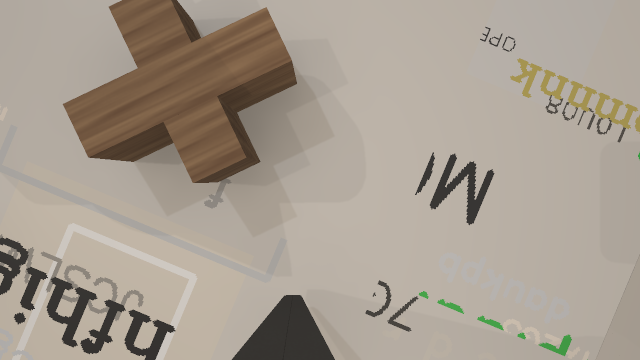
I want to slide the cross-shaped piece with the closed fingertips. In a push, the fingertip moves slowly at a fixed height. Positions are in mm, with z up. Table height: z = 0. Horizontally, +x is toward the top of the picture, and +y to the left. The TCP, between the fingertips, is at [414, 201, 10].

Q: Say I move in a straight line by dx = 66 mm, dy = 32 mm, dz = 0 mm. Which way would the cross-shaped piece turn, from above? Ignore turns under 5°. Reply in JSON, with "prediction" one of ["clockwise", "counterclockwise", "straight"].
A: {"prediction": "straight"}

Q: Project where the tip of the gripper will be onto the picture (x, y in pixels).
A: [208, 124]

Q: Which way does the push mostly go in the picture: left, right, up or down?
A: up

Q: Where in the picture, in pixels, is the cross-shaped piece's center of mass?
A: [192, 92]

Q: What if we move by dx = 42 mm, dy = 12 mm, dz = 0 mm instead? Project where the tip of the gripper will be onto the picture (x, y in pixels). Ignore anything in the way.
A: [260, 188]
